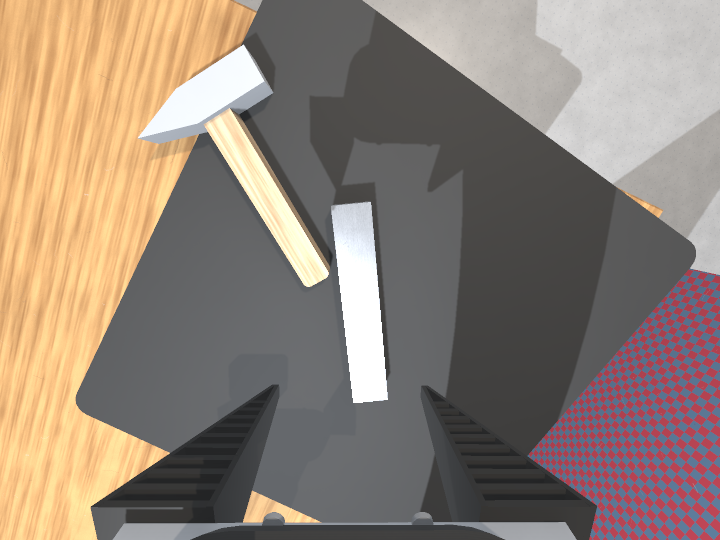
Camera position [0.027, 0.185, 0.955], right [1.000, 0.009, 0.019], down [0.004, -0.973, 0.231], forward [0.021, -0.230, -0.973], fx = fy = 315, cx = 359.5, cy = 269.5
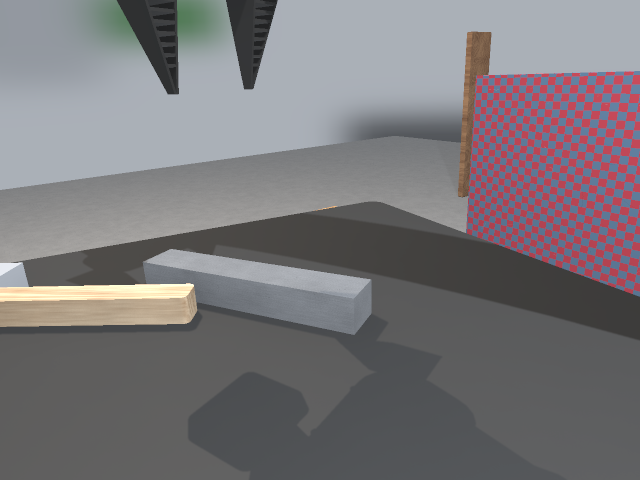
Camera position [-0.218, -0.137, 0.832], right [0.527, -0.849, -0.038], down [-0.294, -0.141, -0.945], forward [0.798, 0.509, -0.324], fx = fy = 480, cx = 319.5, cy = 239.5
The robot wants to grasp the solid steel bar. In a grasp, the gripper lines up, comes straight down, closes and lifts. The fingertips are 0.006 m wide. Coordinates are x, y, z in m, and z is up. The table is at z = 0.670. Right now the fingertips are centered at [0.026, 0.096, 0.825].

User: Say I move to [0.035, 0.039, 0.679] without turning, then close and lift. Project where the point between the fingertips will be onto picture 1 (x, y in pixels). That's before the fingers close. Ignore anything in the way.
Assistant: [361, 352]

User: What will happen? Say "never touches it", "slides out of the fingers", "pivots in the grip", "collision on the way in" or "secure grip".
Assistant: pivots in the grip

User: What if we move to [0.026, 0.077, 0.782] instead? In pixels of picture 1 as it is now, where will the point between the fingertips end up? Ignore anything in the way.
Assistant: [351, 375]

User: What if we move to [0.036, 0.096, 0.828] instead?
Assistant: [371, 394]

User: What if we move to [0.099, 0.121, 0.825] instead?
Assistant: [511, 342]

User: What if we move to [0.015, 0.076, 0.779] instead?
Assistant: [333, 375]
